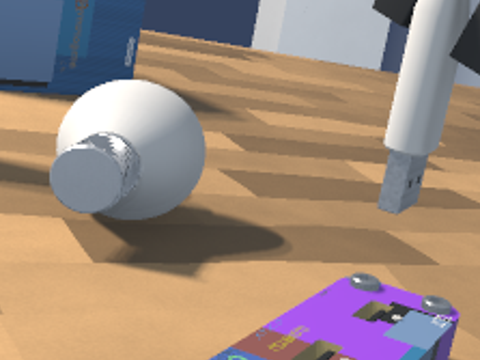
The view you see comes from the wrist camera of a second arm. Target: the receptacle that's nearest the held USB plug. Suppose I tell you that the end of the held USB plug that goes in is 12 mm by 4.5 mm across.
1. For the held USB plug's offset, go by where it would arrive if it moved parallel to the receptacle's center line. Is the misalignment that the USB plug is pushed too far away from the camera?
No

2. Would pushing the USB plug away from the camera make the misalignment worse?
No

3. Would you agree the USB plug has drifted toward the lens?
Yes
